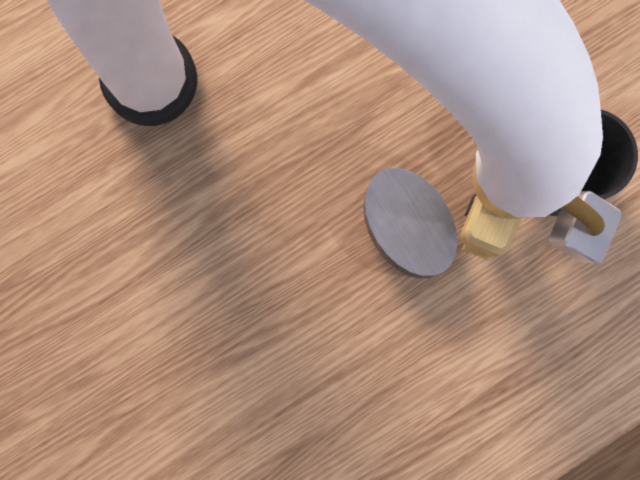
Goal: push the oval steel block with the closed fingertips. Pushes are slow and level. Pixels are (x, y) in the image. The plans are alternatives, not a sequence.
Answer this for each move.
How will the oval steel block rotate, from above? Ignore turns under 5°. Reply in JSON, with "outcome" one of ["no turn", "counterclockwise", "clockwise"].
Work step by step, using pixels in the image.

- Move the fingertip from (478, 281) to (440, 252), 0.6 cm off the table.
Center of mass: (409, 224)
The line of the push goes through the center of mass.
That leaves almost no lever to turn it.
Answer: {"outcome": "no turn"}

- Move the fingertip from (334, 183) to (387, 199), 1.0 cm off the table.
Center of mass: (409, 224)
Looking along the push, its line passes 1.8 cm left of the center of mass.
Pushing on the left turns it clockwise.
Answer: {"outcome": "clockwise"}

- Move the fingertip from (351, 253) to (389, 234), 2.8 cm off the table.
Center of mass: (409, 224)
Looking along the push, its line passes 0.1 cm right of the center of mass.
That leaves almost no lever to turn it.
Answer: {"outcome": "no turn"}
